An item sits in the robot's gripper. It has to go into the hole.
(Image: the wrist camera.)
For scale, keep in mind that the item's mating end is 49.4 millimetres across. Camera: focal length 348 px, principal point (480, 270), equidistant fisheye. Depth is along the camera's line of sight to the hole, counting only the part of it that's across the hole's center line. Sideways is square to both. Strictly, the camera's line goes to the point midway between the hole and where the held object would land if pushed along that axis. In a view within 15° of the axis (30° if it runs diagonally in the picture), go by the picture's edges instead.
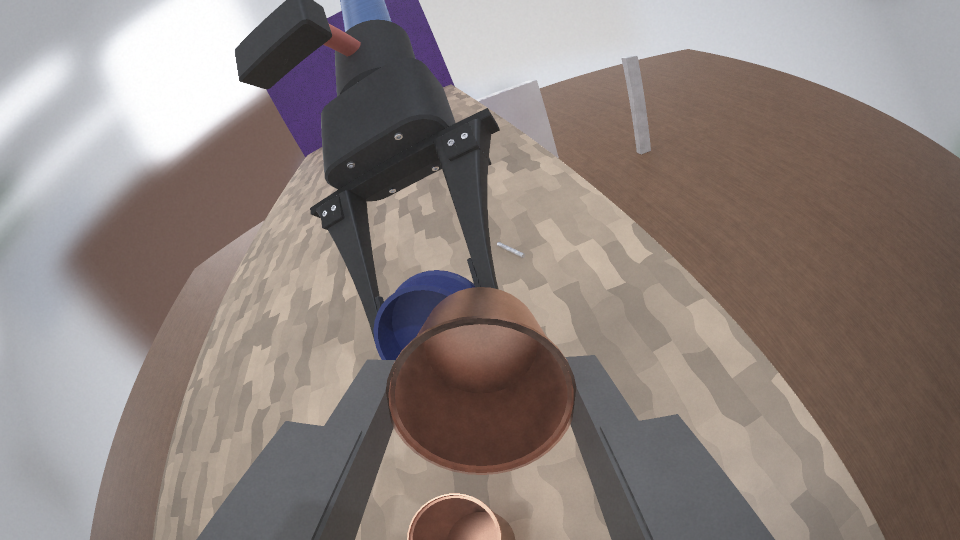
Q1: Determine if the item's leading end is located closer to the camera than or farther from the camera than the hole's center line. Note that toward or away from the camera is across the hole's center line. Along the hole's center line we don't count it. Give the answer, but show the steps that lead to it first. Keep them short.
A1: Leading end at (481, 344), hole at (427, 342)
Gap along the axis ≈ 13.7 mm
Pushed straight in, it lands at (485, 331)
Its miss has a component of 36.7 px closer to the camera
Scale that way ≈ 1.92 px/mm
Offset = 36.7 / 1.92 = 19.1 mm
So: Closer
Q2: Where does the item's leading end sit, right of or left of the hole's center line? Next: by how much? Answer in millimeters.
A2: 21.4 mm right
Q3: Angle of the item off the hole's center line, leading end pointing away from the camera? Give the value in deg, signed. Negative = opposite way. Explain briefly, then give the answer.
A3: Leading end at (481, 344)
30 mm back along its center line: (481, 380)
If it were straight, that would be at (468, 380)
The difference has a component of 5.7 px closer to the camera
At about 2.5 px/mm, that's 5.7 / 2.5 = 2.3 mm
Its rear end leans asin(2.3 / 30) = 4° that way, so its leading end points farther from the camera
So: 4
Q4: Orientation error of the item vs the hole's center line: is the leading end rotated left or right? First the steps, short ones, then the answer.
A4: Leading end at (481, 344)
30 mm back along its center line: (481, 380)
If it were straight, that would be at (468, 380)
The difference has a component of 11.0 px right
At about 2.95 px/mm, that's 11.0 / 2.95 = 3.7 mm
Its rear end leans asin(3.7 / 30) = 7° that way, so its leading end points left
So: Left
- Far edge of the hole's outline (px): (408, 380)
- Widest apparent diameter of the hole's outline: 107 px
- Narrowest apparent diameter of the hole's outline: 92 px
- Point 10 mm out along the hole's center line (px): (421, 351)
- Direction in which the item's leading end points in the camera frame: [0.00, -0.21, 0.98]
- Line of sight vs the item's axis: 24 degrees
